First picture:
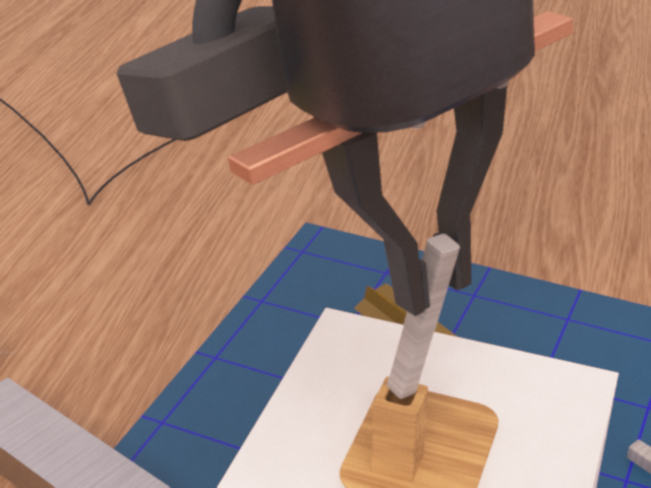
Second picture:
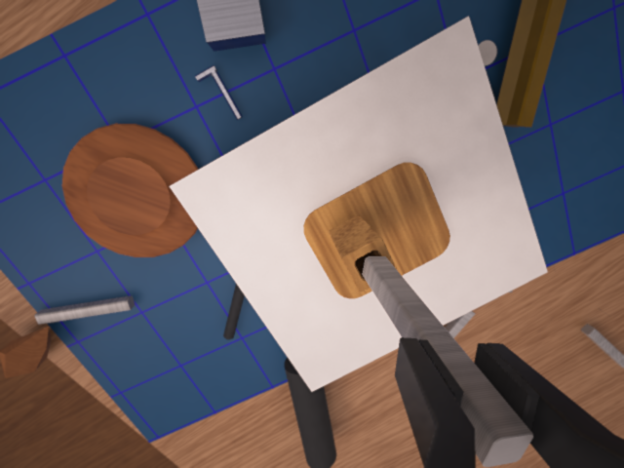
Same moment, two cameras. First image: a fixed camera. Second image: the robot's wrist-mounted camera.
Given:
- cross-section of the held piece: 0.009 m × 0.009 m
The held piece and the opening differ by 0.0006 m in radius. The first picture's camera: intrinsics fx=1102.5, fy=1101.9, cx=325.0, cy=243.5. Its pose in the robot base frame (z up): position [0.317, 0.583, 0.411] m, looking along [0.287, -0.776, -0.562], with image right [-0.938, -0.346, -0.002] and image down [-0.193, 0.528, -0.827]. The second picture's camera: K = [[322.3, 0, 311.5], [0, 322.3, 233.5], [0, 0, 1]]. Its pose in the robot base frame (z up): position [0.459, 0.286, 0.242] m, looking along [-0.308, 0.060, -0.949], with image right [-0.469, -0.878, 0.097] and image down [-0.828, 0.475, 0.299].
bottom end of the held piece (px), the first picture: (401, 388)
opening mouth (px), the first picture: (400, 394)
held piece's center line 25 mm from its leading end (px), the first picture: (415, 339)
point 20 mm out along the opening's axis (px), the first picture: (402, 353)
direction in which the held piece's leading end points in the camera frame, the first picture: [-0.17, 0.80, 0.58]
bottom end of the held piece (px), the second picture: (374, 266)
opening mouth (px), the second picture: (370, 265)
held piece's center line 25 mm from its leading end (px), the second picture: (404, 307)
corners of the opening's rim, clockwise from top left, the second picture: (353, 261), (377, 249), (387, 270), (364, 282)
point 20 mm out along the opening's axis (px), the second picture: (387, 289)
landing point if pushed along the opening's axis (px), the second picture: (372, 264)
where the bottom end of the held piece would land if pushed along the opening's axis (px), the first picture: (401, 392)
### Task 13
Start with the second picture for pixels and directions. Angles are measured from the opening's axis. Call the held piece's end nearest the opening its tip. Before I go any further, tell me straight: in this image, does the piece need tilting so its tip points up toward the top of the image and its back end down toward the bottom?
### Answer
No
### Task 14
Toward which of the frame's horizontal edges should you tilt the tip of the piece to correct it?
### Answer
Toward the bottom edge
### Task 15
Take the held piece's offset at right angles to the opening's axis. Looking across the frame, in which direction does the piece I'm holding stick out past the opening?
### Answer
To the right.
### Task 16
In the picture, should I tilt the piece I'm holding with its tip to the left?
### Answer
No
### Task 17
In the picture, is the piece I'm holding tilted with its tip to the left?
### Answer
Yes
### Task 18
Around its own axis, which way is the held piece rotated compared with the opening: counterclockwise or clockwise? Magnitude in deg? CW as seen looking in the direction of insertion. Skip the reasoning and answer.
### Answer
33° clockwise
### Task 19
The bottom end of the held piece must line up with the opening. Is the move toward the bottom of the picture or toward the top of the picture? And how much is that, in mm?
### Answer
0.6 mm down
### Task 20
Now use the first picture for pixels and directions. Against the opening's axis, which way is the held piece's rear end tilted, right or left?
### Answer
right
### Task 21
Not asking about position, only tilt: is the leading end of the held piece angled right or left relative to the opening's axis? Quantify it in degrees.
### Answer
10° left
